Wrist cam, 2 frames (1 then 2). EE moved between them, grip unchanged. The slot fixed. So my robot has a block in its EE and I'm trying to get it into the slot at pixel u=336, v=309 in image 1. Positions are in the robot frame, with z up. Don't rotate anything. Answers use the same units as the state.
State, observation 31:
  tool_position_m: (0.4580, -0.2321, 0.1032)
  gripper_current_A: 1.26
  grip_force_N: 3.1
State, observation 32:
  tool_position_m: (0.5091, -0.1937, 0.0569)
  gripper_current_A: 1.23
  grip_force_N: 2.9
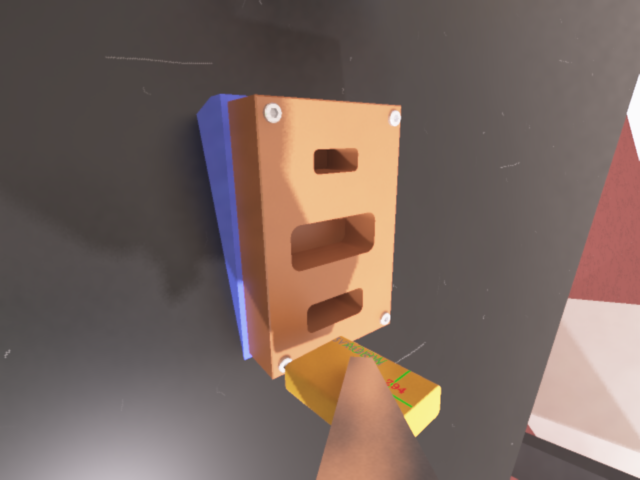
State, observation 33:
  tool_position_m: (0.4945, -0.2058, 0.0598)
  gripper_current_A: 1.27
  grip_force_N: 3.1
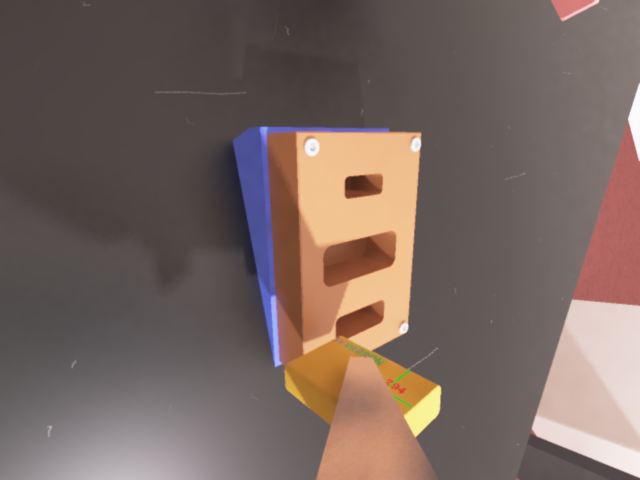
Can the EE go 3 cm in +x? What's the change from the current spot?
(0.0300, 0.0000, 0.0000)
